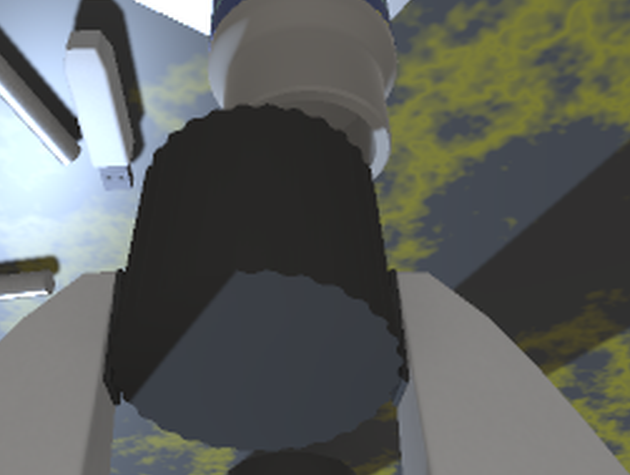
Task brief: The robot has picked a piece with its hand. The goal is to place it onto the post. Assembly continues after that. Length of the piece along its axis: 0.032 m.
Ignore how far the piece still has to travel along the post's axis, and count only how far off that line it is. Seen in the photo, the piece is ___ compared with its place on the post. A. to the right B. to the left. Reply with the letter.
B
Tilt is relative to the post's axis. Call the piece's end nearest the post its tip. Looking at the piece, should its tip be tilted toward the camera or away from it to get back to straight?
toward
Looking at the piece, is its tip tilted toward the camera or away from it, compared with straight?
away
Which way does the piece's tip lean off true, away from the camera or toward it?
Away
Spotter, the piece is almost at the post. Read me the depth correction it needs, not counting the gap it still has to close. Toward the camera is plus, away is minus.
-2 mm
